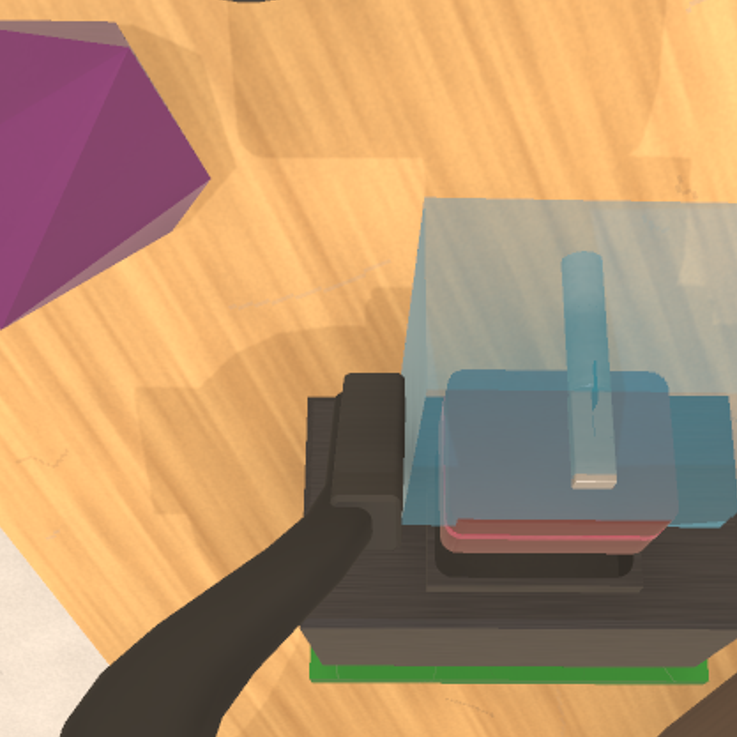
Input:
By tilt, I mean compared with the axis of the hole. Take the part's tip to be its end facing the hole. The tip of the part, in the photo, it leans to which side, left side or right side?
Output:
left

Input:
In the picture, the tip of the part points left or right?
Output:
left
